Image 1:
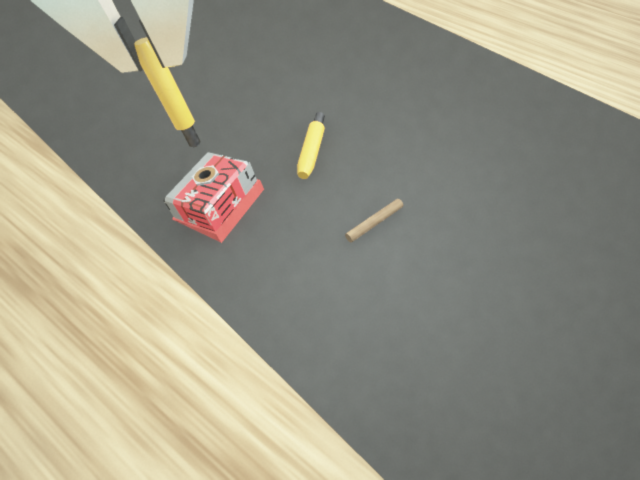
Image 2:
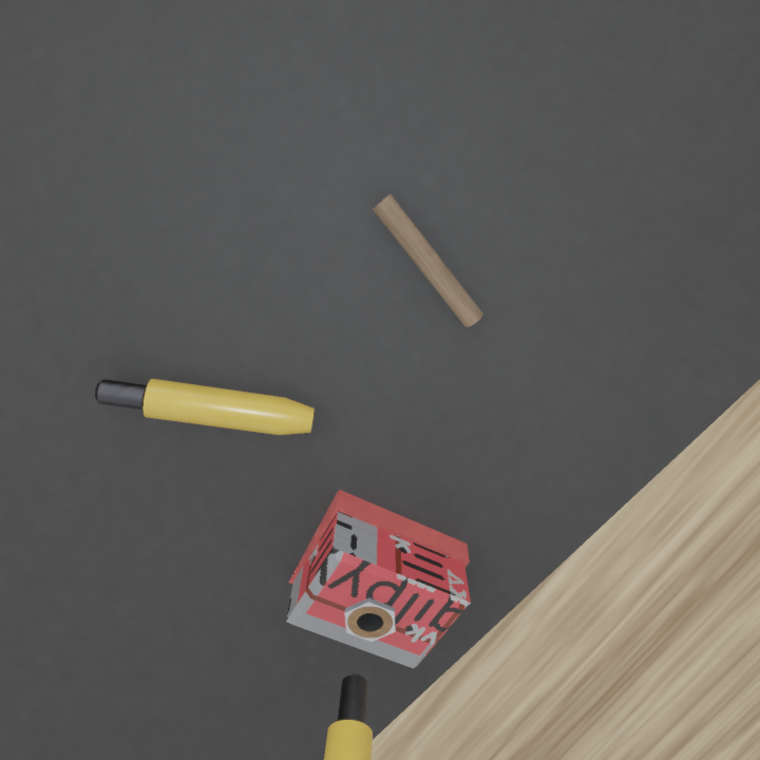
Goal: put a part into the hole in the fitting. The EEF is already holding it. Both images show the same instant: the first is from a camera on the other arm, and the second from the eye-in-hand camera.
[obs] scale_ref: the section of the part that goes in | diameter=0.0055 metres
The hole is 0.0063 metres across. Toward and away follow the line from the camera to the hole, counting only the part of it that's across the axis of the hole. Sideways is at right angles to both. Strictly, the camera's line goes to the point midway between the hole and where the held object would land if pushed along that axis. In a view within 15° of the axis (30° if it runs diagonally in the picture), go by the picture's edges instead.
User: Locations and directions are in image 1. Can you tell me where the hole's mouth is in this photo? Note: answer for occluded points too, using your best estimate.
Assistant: [204, 174]
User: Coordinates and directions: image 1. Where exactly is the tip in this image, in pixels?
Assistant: [195, 144]
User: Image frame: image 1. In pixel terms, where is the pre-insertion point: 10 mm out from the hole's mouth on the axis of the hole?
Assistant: [196, 158]
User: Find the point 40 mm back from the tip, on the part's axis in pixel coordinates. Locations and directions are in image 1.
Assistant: [151, 61]
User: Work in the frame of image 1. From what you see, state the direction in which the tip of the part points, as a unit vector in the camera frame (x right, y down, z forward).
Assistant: [0.22, 0.66, 0.72]
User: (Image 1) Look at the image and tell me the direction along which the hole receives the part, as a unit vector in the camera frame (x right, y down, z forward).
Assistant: [0.18, 0.63, 0.75]
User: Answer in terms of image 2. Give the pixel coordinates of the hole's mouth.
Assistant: [370, 622]
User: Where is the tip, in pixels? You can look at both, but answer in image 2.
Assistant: [355, 679]
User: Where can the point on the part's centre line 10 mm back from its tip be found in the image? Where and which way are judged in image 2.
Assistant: [350, 727]
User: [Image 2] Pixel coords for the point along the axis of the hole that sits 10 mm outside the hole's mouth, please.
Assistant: [369, 660]
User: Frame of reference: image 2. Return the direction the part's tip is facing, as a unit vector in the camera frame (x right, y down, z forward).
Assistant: [0.05, -0.49, 0.87]
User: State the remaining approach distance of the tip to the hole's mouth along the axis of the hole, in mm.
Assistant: 15.6 mm
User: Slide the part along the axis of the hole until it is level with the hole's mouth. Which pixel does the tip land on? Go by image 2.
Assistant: [358, 618]
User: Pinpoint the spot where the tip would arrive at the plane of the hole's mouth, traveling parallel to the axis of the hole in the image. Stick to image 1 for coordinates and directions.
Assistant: [208, 170]
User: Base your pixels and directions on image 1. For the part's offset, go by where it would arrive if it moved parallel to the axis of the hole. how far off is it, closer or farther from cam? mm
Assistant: farther, 1.8 mm
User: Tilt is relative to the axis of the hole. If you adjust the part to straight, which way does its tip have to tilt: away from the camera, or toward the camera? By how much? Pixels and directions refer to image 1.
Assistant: Away from the camera, 3.1 degrees
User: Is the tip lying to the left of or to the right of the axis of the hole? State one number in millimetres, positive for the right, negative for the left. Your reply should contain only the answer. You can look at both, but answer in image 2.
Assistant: -2.8
